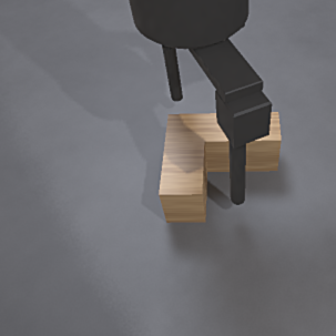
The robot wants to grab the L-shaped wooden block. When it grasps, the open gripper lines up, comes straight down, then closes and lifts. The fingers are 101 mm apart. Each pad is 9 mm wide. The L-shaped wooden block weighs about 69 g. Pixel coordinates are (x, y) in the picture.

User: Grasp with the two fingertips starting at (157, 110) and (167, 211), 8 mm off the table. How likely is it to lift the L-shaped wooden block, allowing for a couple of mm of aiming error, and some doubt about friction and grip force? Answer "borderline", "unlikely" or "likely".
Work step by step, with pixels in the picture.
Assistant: Way in: a finger hits the L-shaped wooden block at (169, 195).
Answer: unlikely
